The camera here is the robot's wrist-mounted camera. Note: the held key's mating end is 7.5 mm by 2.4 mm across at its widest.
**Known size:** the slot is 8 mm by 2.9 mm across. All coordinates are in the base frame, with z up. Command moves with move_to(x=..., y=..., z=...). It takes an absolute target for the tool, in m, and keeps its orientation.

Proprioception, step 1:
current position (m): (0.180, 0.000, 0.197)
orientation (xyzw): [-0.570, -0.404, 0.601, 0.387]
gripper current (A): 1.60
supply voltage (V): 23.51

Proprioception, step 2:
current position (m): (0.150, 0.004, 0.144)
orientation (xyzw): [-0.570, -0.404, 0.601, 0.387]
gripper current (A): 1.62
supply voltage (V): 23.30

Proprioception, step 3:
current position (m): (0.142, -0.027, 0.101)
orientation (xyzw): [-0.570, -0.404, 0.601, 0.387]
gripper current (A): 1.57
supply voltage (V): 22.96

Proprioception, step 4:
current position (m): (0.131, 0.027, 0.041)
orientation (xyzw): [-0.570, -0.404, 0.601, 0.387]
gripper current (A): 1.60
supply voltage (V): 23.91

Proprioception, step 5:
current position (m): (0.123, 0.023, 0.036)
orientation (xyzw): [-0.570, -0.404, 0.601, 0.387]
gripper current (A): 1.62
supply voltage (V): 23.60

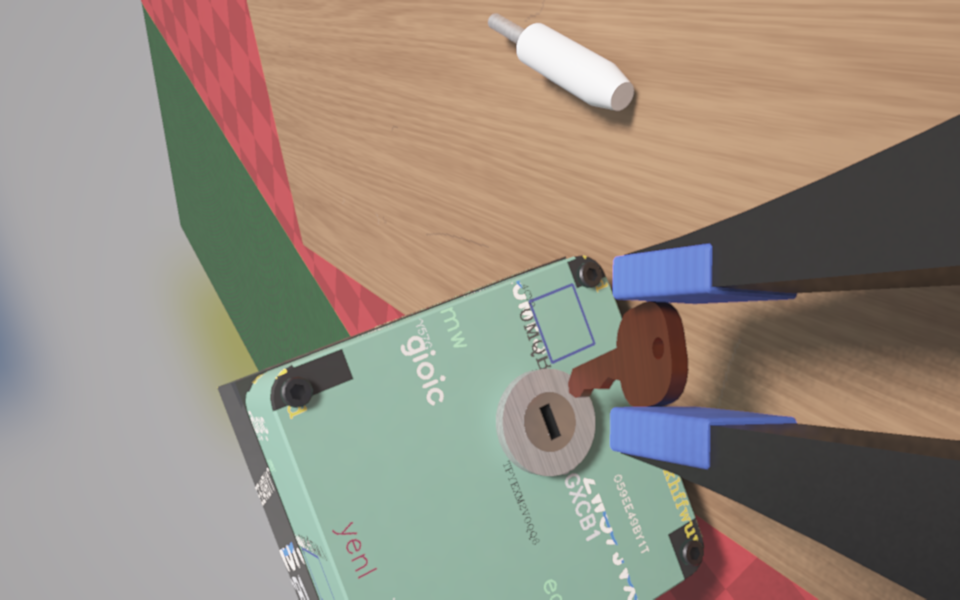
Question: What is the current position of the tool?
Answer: (0.123, 0.023, 0.036)
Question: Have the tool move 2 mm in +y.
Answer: move_to(x=0.123, y=0.025, z=0.036)
